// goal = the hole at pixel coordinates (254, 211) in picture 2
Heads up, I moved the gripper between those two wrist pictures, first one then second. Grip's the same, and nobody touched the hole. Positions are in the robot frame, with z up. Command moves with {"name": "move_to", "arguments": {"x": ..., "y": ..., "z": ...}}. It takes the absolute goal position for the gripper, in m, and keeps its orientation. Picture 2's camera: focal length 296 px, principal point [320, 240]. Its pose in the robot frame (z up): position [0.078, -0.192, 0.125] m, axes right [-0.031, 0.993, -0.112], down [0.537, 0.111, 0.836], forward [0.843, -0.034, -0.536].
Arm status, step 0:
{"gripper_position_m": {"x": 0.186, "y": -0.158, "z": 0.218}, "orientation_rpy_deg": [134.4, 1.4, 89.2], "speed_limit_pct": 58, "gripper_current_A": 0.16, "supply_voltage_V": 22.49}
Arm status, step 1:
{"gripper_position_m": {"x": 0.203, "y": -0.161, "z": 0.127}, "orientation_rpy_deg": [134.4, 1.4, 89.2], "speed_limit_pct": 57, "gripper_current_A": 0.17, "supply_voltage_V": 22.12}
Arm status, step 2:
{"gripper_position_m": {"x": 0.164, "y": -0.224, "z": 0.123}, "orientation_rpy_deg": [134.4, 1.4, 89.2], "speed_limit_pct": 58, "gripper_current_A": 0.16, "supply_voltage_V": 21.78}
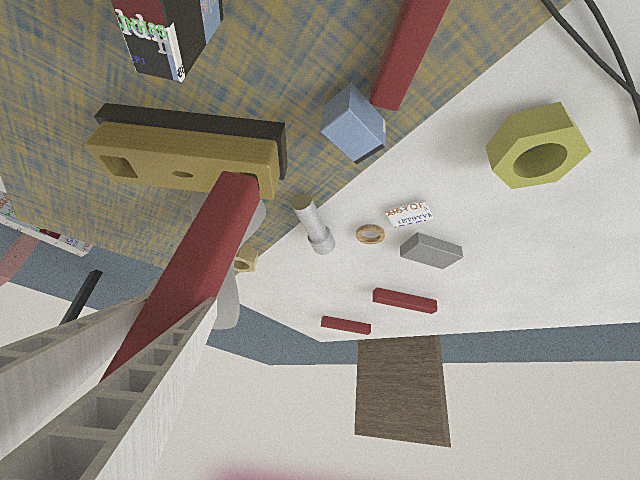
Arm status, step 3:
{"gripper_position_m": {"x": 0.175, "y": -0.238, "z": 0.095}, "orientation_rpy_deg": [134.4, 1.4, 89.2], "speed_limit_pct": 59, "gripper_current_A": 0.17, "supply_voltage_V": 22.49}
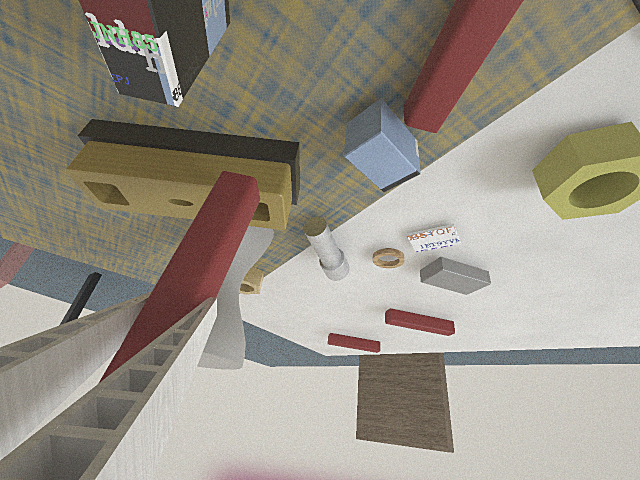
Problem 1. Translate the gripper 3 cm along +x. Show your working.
Now at {"x": 0.175, "y": -0.238, "z": 0.095}
Move by {"x": 0.030, "y": 0.000, "z": 0.000}
x: 0.175 + 0.030 = 0.205
y: -0.238 + 0.000 = -0.238
z: 0.095 + 0.000 = 0.095
Answer: {"name": "move_to", "arguments": {"x": 0.205, "y": -0.238, "z": 0.095}}
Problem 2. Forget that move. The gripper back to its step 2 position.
{"name": "move_to", "arguments": {"x": 0.164, "y": -0.224, "z": 0.123}}
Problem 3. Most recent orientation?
[134.4, 1.4, 89.2]
